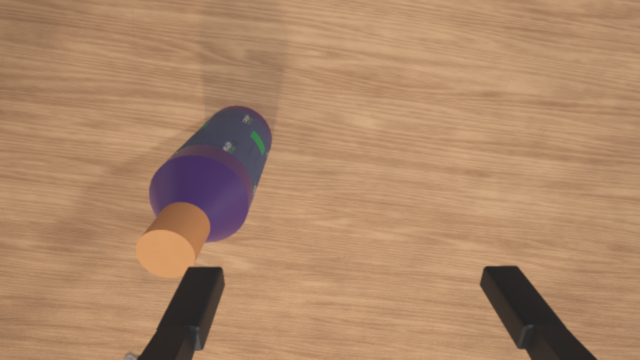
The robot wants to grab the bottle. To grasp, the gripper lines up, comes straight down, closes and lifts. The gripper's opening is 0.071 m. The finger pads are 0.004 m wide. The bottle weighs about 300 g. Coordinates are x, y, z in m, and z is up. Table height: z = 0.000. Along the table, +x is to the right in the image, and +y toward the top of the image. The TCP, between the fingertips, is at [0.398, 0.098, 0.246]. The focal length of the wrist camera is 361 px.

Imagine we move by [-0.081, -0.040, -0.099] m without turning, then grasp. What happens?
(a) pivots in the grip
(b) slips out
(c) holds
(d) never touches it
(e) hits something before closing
c
